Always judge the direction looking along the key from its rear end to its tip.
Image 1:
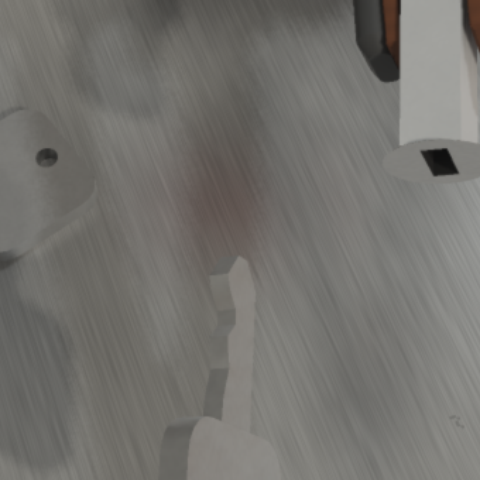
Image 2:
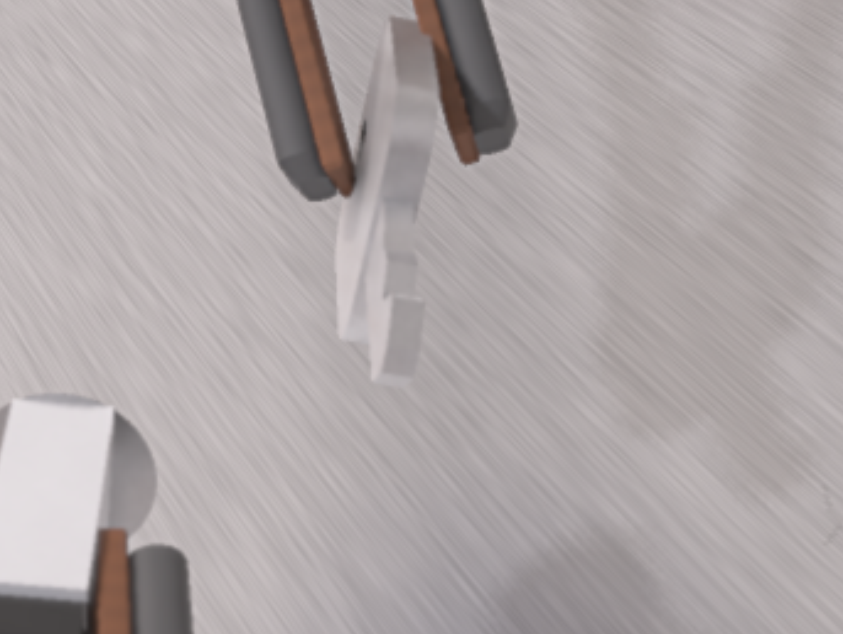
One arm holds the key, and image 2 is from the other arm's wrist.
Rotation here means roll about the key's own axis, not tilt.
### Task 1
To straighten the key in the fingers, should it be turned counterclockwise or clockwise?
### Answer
clockwise
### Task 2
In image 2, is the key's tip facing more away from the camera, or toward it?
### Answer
toward
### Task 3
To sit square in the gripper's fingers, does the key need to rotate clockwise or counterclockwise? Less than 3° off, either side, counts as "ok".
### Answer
clockwise
